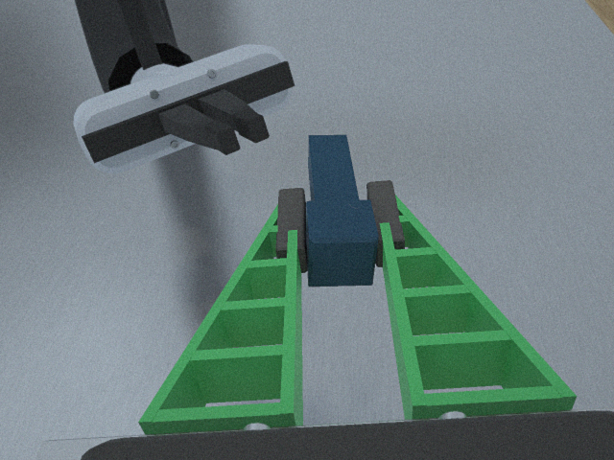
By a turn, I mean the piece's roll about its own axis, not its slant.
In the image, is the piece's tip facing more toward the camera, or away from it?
away

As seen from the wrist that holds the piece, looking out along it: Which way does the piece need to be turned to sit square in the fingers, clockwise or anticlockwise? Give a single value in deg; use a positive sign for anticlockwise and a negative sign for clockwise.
6
